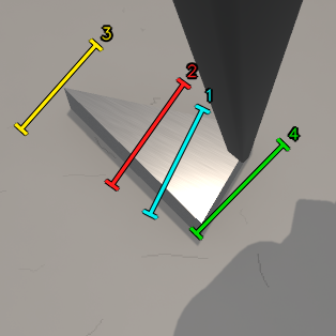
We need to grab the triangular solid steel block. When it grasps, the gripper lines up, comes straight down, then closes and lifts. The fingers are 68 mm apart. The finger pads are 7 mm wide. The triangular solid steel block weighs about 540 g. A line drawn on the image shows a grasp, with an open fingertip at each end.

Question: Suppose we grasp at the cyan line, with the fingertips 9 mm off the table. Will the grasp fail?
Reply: No
